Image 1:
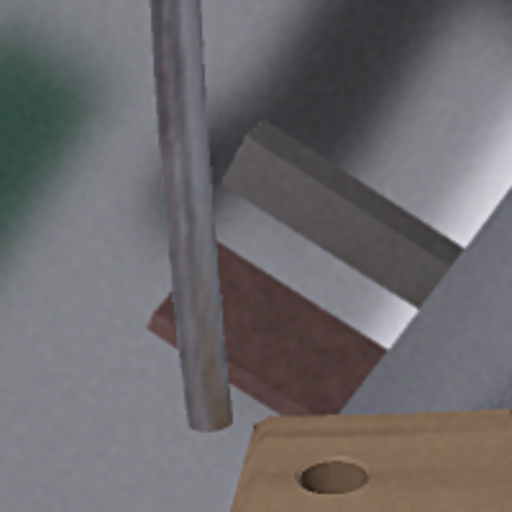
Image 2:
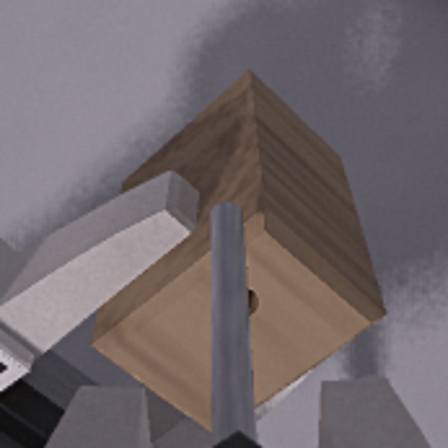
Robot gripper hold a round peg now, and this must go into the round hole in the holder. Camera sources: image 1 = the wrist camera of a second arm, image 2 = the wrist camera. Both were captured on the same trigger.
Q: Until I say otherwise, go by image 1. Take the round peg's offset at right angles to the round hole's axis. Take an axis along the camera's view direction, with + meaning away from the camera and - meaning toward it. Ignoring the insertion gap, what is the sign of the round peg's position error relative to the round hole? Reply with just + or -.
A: +

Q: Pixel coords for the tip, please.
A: [210, 421]

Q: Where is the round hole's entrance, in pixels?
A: [333, 474]

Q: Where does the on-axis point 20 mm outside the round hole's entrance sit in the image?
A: [318, 224]

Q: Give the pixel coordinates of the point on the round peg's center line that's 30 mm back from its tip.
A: [179, 73]

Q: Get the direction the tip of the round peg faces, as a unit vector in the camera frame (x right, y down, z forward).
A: [0.03, 0.97, 0.23]

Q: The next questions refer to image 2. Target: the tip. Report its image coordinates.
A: [227, 215]

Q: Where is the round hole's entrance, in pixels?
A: [239, 304]

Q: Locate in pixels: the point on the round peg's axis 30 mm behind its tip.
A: [231, 375]

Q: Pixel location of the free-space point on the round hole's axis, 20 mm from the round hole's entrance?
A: [243, 407]

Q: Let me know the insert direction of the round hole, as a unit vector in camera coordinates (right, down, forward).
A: [-0.01, -0.30, 0.95]

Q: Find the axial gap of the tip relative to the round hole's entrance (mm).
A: 0.3 mm

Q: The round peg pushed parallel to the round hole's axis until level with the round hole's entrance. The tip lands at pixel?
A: [227, 214]

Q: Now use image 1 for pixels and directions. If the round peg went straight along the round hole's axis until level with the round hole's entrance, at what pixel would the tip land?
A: [211, 425]

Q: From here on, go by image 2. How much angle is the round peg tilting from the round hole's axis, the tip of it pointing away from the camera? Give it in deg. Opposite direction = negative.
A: 0

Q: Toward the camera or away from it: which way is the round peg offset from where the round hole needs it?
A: Toward
